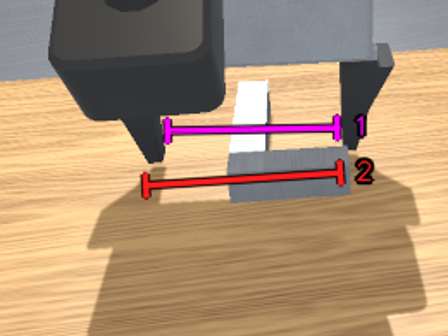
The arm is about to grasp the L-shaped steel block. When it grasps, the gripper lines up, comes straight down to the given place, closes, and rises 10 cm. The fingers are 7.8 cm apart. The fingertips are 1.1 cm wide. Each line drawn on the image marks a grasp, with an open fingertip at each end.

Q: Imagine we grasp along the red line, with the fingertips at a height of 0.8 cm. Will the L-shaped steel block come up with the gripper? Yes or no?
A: No
